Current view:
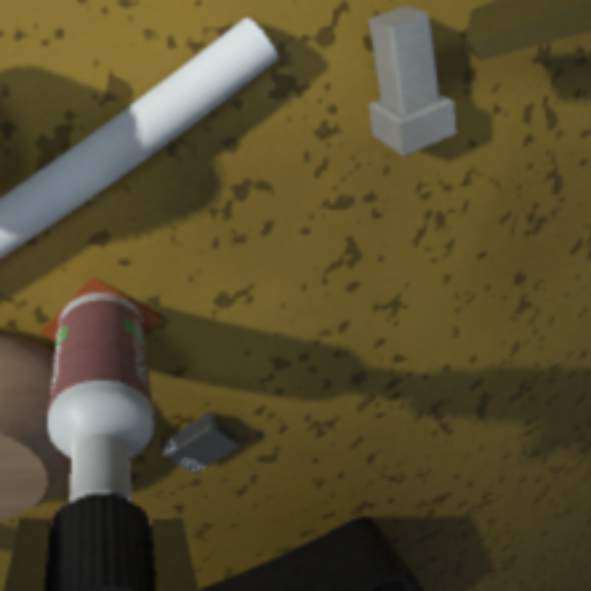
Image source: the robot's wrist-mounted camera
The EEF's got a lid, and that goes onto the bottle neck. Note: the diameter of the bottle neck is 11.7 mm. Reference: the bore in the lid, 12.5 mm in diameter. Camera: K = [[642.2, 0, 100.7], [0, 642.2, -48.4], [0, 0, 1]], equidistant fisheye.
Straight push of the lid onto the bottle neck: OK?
Yes. It's lined up and straight, so guide it straight on.

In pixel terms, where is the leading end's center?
[100, 524]

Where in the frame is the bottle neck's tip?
[100, 508]

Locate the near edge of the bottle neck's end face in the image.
[100, 490]

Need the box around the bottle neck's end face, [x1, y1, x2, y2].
[69, 490, 132, 525]

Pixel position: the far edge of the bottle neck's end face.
[100, 525]

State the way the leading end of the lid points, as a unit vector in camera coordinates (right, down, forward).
[-0.01, 0.00, 1.00]

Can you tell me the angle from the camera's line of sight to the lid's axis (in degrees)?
51 deg

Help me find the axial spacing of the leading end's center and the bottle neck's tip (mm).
4 mm

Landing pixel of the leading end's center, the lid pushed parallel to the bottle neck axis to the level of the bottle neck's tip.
[100, 509]

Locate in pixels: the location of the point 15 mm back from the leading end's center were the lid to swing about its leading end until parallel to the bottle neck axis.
[100, 584]

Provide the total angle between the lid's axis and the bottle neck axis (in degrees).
1 deg
